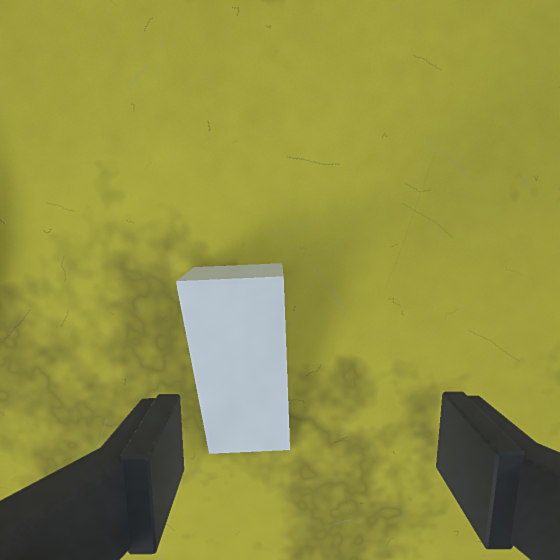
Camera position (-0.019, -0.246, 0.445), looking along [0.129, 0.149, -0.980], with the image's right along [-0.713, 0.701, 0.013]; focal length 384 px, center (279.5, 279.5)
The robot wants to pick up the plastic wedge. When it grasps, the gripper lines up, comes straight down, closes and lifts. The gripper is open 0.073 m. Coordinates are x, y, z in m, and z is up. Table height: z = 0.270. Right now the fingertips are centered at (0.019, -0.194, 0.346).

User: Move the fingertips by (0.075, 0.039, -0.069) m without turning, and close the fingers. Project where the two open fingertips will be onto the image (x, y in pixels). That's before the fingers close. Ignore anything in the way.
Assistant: (170, 498) and (316, 496)

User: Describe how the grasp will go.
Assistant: The fingers miss it, and close on air.

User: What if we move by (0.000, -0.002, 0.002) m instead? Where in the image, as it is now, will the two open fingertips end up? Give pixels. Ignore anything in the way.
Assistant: (176, 434) and (438, 431)

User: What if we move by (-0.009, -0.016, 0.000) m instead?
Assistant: (160, 374) and (424, 372)

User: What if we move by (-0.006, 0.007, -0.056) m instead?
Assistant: (234, 356) and (404, 355)

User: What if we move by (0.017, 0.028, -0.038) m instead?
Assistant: (228, 448) and (410, 446)

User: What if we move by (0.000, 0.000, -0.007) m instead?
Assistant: (188, 419) and (428, 416)

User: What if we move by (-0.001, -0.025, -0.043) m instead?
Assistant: (162, 322) and (352, 321)
